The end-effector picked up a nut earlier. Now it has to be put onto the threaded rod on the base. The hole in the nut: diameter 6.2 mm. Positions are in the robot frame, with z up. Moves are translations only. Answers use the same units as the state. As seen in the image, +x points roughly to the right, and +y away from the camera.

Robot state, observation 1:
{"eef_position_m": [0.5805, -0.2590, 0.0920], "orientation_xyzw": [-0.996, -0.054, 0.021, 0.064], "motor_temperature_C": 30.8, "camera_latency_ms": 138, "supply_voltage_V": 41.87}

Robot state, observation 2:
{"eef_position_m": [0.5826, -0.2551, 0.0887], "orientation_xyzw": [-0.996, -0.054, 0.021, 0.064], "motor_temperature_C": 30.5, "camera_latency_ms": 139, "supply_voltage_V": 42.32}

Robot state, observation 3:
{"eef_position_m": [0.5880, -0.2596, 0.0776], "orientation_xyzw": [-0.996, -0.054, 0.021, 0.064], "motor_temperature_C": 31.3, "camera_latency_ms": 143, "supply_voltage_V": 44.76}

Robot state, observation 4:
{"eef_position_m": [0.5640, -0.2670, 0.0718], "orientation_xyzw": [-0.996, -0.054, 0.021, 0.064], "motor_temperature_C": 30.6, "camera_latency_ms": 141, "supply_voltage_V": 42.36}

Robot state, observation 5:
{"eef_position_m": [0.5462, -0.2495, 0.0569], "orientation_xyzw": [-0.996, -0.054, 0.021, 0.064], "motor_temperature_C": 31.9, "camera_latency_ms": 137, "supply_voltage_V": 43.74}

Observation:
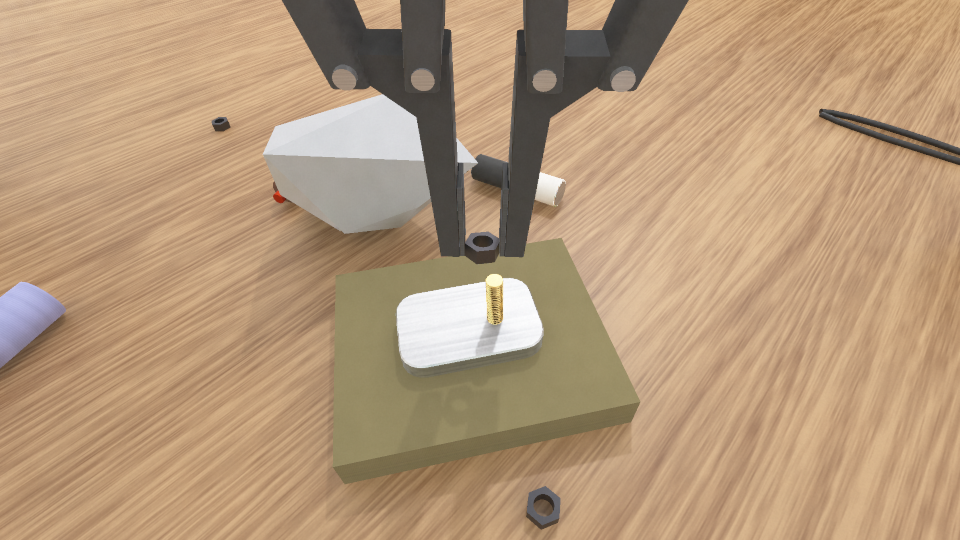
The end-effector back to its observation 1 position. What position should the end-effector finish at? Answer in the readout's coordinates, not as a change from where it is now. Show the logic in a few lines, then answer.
Now at [0.5462, -0.2495, 0.0569]
Move by [0.0343, -0.0095, 0.0351]
x: 0.5462 + 0.0343 = 0.5805
y: -0.2495 - 0.0095 = -0.2590
z: 0.0569 + 0.0351 = 0.0920
Final answer: [0.5805, -0.2590, 0.0920]
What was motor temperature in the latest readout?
31.9 C
